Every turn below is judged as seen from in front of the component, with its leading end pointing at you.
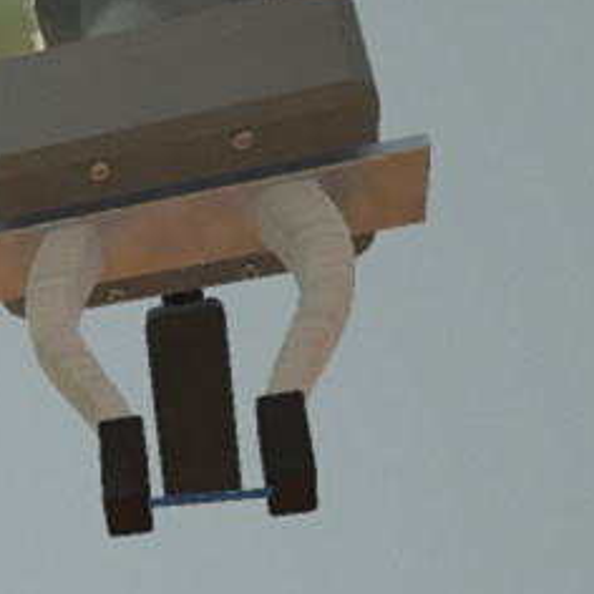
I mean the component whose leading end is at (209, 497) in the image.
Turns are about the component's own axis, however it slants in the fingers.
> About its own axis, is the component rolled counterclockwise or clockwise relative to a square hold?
Clockwise

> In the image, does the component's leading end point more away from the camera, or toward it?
Toward
